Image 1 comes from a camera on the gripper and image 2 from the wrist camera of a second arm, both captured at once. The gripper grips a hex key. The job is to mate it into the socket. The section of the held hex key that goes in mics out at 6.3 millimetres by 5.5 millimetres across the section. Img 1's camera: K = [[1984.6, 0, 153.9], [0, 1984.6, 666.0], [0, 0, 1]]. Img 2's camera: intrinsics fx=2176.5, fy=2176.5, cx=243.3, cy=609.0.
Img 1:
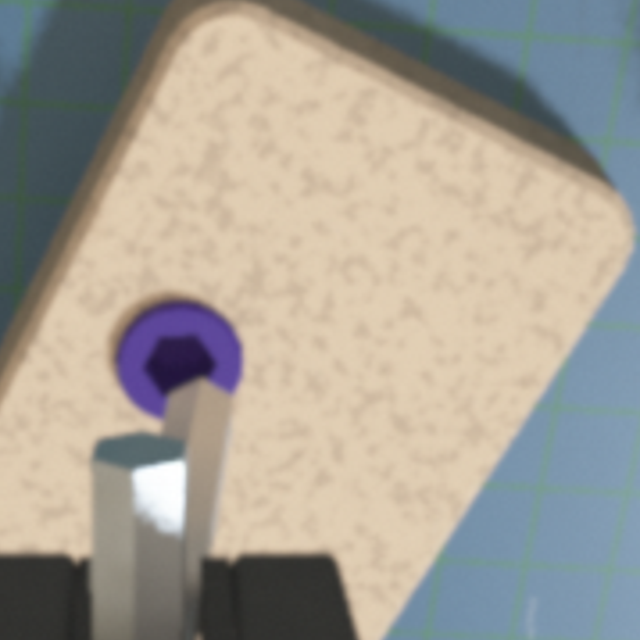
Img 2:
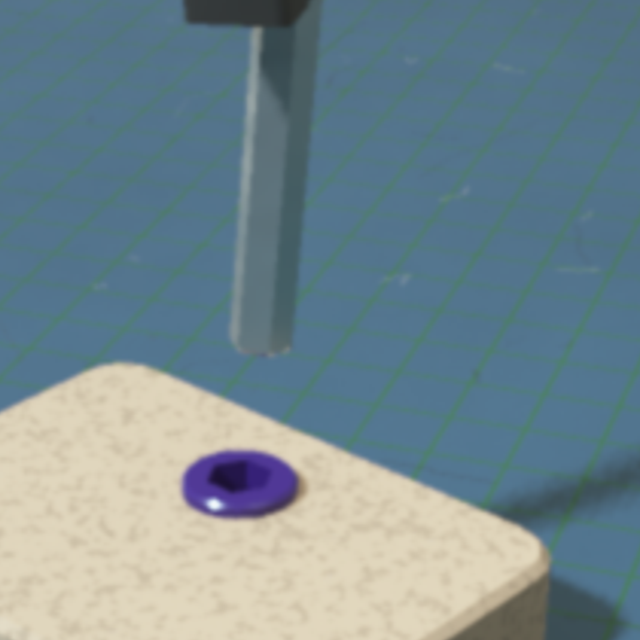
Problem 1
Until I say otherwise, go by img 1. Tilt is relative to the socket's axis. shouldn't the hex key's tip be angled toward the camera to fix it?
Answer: yes
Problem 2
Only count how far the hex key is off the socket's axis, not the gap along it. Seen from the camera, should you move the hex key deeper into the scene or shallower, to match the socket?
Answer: Deeper
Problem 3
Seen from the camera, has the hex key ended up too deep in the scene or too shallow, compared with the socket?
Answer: Too shallow
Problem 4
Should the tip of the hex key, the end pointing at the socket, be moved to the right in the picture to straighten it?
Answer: No
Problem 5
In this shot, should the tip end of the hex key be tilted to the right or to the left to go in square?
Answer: It should be tilted to the left.
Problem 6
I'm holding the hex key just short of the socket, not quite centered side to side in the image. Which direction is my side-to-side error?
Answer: Rightward.
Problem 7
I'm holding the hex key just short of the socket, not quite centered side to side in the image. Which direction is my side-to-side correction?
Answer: Leftward.
